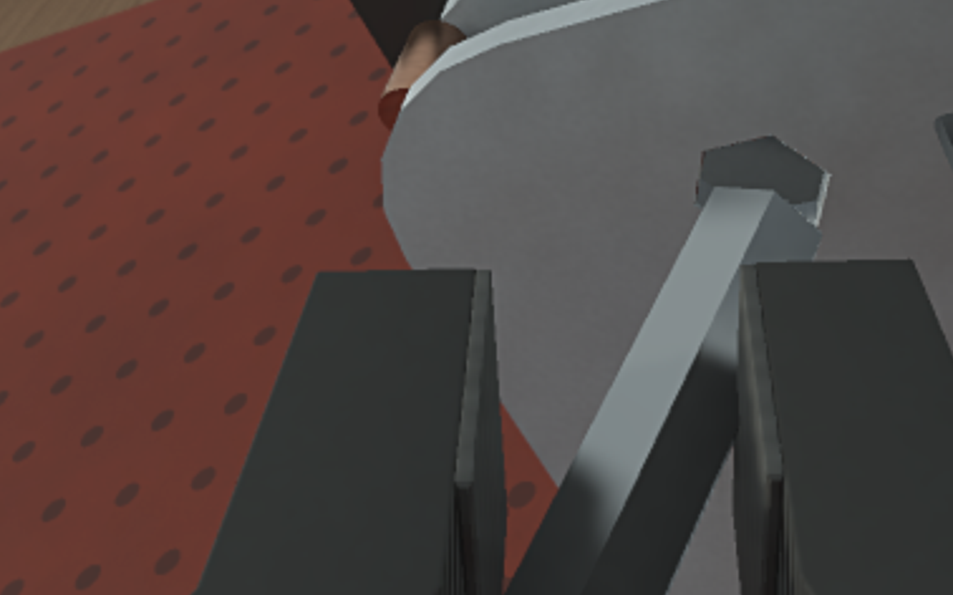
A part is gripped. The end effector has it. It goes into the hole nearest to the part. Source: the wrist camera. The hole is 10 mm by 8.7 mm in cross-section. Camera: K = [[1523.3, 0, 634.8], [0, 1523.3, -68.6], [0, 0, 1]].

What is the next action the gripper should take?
Tilt the part's back end 15° right and 9° closer to the camera, pivoting on its leading end. Twist it 4° counterclockwise, as seen from its back end. Move the part 0.5 mm left and 4.2 mm farther from the camera. Then slide it straight in.

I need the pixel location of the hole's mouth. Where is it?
(760, 189)

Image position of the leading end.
(764, 224)

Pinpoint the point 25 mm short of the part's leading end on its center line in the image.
(600, 569)

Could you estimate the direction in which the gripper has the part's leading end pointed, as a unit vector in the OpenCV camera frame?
[0.41, -0.61, 0.68]

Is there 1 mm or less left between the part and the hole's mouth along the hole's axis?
no

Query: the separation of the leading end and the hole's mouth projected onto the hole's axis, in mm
7.8 mm

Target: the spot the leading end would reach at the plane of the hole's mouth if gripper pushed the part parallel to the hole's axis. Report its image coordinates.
(773, 146)

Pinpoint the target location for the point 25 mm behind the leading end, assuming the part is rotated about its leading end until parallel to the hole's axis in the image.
(725, 565)
